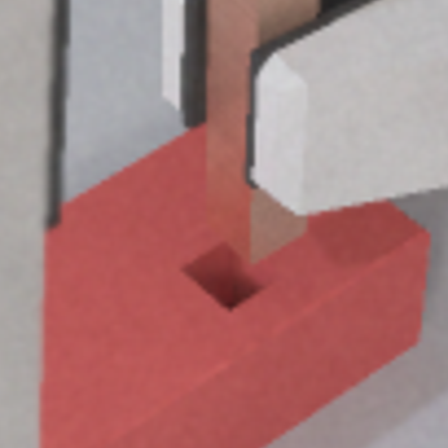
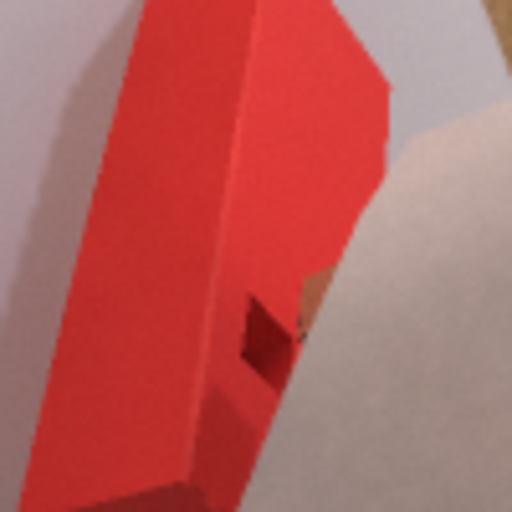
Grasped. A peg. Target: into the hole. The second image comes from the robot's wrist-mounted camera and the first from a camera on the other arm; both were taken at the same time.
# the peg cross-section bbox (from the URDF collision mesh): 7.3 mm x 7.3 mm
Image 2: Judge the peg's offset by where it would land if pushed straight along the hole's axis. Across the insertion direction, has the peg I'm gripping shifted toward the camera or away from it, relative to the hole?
It has shifted toward the camera.
